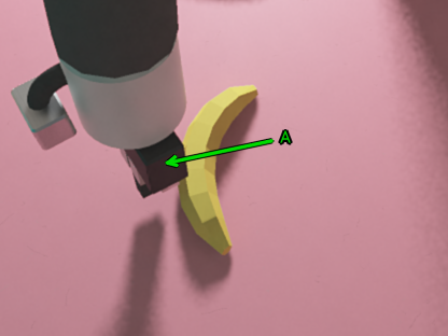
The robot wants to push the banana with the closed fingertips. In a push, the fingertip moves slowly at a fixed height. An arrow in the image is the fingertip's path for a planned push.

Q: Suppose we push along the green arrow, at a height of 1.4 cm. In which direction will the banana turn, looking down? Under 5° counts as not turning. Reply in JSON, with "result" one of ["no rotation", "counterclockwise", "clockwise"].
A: {"result": "counterclockwise"}
